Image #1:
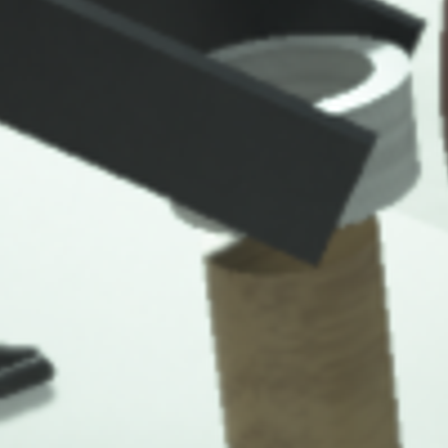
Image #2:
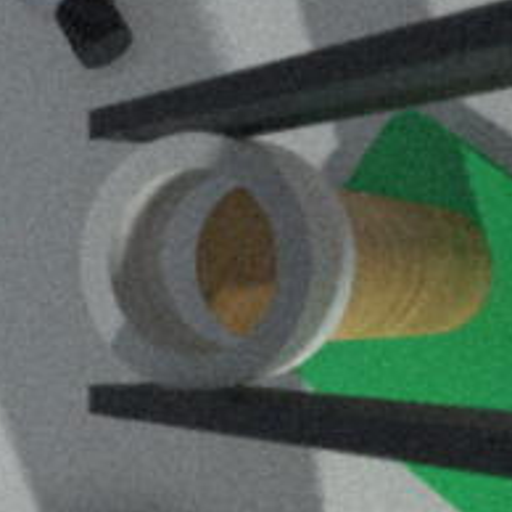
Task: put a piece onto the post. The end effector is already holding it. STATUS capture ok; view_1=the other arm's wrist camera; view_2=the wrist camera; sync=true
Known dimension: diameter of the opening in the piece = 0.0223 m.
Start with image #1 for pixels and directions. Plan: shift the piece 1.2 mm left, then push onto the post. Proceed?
No. Tilt the piece's back end 2.9° closer to the camera, pivoting on its leading end. Then make that move, and push it straight on.
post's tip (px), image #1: [290, 233]
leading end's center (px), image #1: [295, 186]
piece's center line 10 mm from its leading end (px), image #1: [286, 109]
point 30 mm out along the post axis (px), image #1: [264, 3]
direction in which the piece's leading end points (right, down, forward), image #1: [0.07, 0.97, 0.25]
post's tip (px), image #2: [269, 260]
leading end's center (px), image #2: [239, 259]
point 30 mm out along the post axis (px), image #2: [156, 253]
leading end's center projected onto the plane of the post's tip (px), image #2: [260, 261]
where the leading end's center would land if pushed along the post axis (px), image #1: [300, 232]
